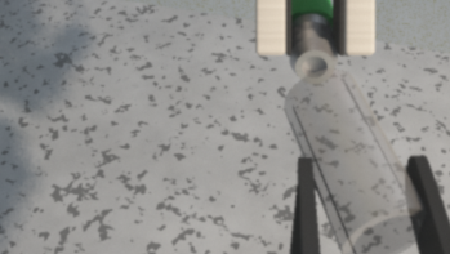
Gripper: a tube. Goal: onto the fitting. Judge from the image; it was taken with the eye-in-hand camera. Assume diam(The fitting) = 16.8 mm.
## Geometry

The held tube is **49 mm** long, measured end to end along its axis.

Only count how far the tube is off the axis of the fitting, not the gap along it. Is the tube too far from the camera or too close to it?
Too close to the camera, by 6 mm.
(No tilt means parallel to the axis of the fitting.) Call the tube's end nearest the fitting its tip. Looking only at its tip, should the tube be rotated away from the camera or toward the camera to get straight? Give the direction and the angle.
Away from the camera, 12°
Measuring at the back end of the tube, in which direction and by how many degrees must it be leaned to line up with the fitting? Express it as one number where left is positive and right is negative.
+13°
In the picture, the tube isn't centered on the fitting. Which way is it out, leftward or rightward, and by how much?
Rightward, 1 mm
